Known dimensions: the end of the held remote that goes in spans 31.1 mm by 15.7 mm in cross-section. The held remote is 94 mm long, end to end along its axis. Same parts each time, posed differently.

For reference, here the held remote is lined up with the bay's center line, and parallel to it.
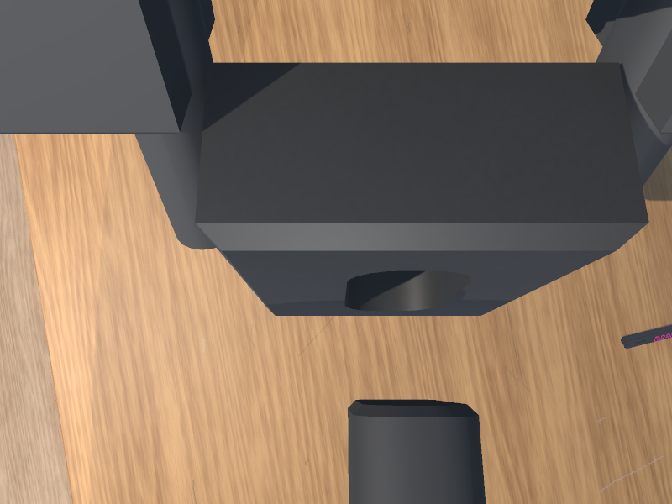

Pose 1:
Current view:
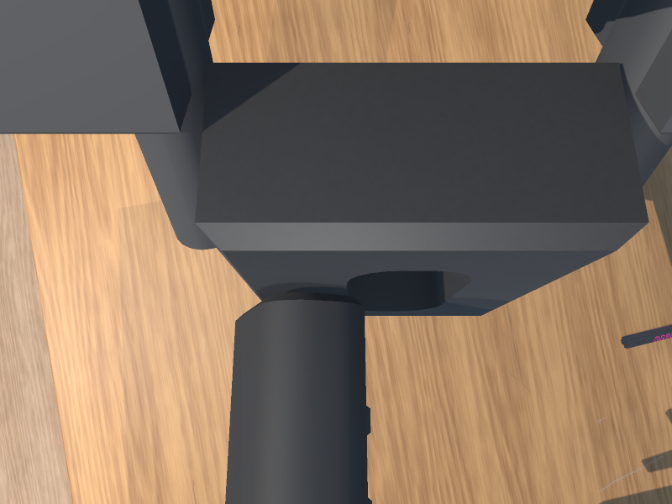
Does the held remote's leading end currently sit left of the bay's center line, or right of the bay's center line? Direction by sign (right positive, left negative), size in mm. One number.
-17

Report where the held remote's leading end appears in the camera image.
(294, 308)

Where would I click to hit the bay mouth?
(399, 295)

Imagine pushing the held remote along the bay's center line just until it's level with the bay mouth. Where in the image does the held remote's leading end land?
(294, 301)

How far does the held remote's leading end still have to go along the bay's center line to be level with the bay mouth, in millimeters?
1 mm

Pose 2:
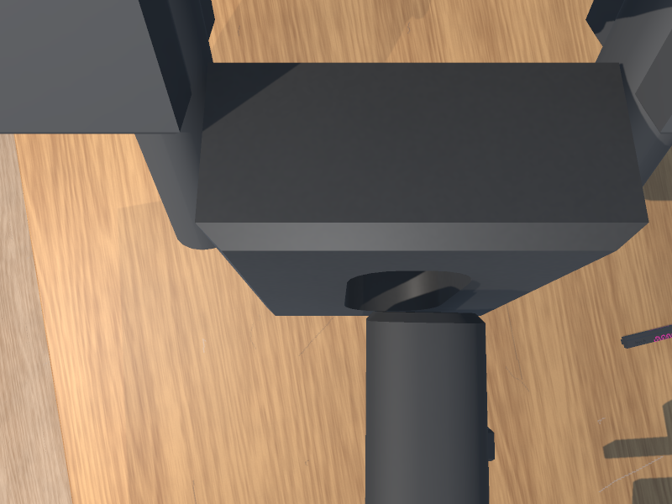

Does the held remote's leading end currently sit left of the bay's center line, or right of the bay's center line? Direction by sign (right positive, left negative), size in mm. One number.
3

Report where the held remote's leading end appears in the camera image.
(417, 312)

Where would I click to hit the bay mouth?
(399, 295)

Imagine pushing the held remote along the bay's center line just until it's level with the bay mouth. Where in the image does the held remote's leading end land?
(416, 297)

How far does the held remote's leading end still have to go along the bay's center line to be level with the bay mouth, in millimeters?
2 mm

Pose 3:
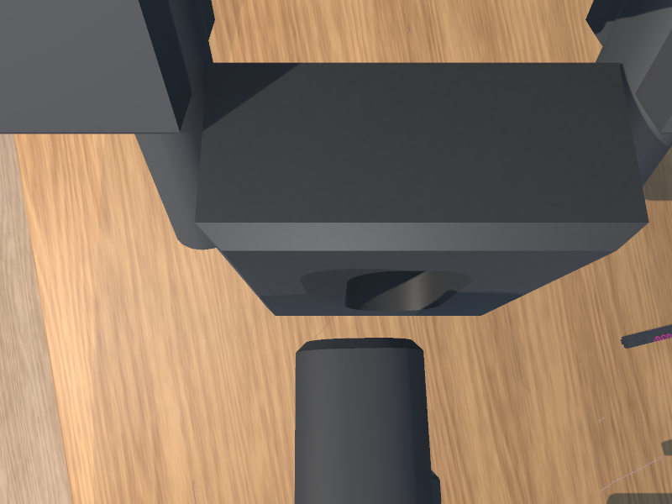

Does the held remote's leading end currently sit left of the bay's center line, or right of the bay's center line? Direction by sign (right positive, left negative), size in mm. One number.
-6

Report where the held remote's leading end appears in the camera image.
(359, 348)

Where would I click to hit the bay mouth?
(399, 295)

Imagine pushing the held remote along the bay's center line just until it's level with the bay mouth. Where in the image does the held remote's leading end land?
(358, 290)

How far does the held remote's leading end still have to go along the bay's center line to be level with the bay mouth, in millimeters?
8 mm

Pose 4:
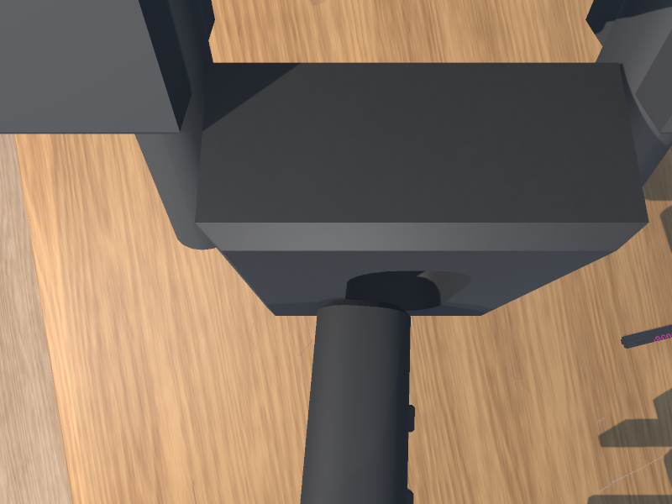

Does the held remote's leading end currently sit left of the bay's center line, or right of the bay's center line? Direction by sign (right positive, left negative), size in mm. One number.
-7

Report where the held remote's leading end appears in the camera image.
(360, 320)

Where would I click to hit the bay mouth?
(399, 295)

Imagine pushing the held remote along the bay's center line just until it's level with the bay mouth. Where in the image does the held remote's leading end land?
(360, 311)

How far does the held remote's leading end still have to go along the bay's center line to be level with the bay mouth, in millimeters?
2 mm

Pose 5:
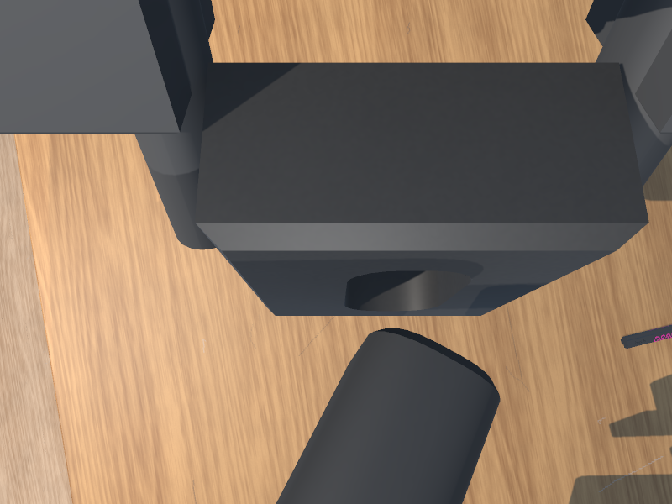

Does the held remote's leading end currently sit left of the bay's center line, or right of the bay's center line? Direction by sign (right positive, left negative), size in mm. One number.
2

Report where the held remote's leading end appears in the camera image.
(414, 372)

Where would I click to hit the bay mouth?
(399, 295)

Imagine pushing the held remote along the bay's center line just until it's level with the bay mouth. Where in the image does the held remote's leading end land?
(411, 283)

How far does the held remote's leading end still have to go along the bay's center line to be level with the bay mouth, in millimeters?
12 mm

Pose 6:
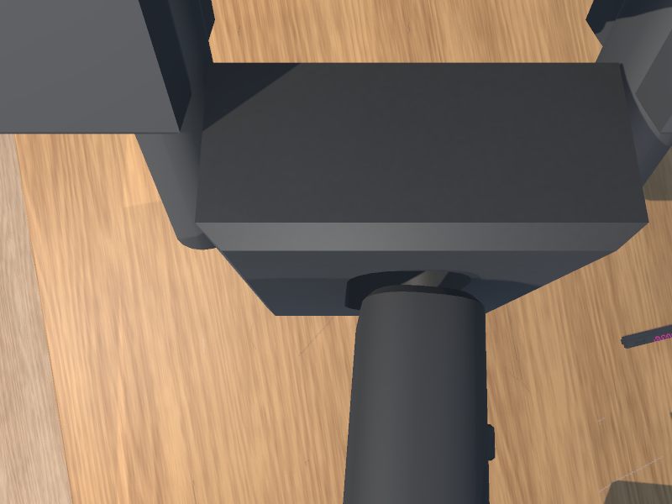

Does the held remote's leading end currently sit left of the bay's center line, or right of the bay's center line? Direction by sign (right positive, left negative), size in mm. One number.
2

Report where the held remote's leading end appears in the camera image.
(411, 313)

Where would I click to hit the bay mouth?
(399, 295)

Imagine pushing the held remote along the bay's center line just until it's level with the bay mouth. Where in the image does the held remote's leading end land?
(410, 293)

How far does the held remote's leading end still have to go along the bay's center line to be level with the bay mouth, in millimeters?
3 mm

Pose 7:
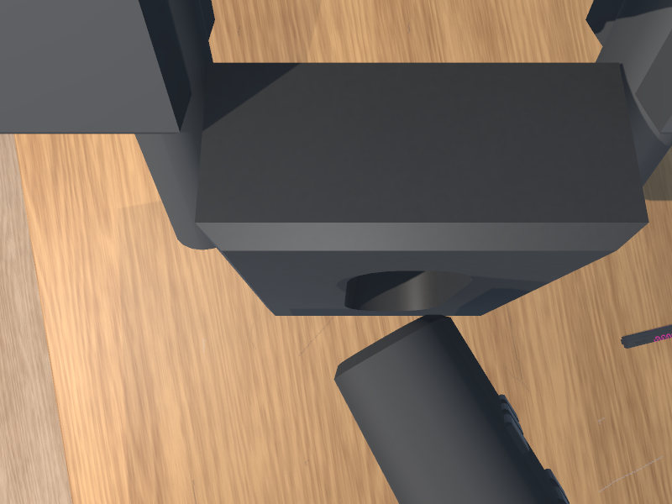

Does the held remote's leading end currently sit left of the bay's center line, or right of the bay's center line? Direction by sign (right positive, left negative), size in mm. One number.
-1

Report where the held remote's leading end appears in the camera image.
(395, 337)

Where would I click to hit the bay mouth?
(399, 295)

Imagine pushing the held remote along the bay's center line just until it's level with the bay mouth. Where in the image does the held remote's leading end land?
(393, 292)

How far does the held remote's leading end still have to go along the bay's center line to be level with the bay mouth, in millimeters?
7 mm
